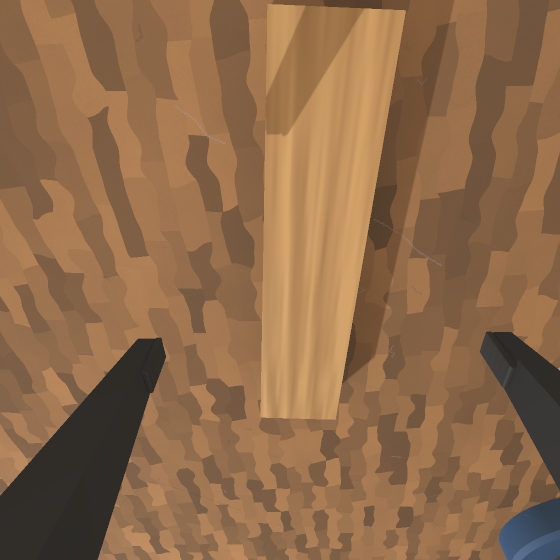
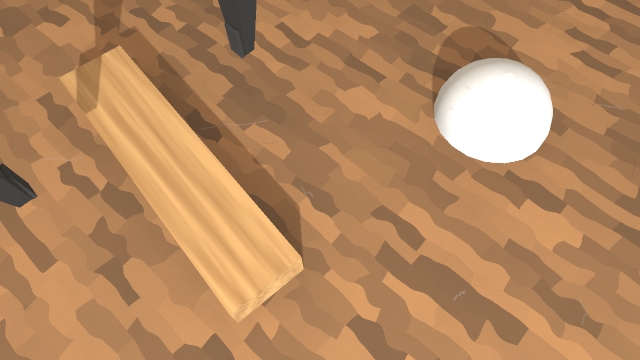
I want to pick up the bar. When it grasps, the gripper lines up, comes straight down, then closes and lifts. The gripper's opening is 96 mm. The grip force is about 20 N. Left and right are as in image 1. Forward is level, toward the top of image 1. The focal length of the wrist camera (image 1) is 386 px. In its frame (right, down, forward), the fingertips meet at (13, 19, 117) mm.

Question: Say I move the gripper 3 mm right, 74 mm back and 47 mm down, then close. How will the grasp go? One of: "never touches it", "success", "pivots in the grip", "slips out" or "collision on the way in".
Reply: success

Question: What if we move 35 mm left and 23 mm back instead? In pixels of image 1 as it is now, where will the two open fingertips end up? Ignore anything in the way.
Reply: (72, 398) and (358, 394)

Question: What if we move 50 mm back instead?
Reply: (185, 448) and (444, 445)
